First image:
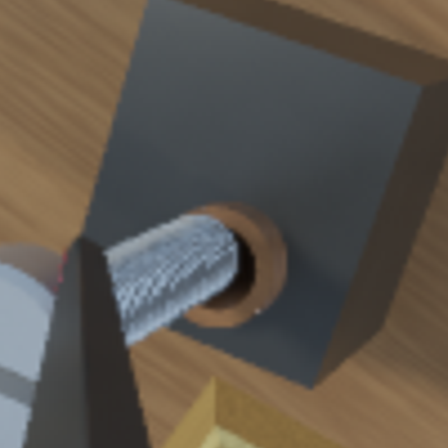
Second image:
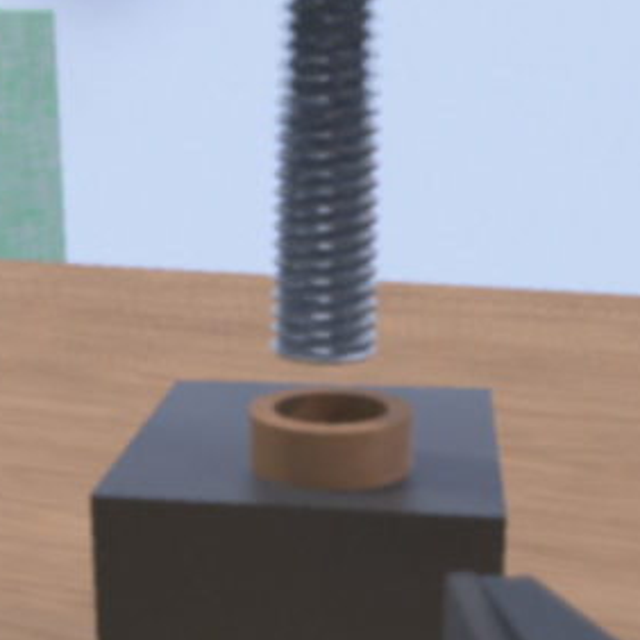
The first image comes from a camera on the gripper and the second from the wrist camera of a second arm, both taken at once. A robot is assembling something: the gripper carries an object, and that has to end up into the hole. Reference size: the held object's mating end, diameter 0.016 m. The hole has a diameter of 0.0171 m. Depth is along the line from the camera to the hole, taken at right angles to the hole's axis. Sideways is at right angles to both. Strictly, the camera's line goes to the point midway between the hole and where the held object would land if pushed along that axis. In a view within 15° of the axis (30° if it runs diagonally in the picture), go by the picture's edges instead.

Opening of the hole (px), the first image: (214, 267)
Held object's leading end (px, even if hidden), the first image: (200, 254)
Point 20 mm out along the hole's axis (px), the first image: (177, 286)
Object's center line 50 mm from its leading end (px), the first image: (94, 310)
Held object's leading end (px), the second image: (322, 352)
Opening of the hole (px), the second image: (329, 408)
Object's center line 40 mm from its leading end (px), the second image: (328, 79)
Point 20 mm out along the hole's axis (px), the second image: (330, 275)
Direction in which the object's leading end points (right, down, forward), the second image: [0.03, 0.96, 0.27]
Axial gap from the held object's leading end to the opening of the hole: 7.5 mm
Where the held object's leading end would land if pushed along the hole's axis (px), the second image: (322, 400)
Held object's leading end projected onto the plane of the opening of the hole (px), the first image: (214, 248)

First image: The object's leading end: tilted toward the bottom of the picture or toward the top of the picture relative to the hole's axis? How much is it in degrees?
Up, 1°

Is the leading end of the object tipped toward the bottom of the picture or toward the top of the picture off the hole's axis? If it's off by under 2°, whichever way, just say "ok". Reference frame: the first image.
ok

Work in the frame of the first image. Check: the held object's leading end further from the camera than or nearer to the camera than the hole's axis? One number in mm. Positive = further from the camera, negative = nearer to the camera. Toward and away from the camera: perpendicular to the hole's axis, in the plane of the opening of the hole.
-1.6

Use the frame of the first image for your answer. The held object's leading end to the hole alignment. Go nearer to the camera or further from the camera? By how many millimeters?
Further, 1.6 mm

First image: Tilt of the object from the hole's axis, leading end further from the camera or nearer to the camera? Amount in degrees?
0°

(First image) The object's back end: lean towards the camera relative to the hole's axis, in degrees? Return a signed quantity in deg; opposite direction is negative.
0
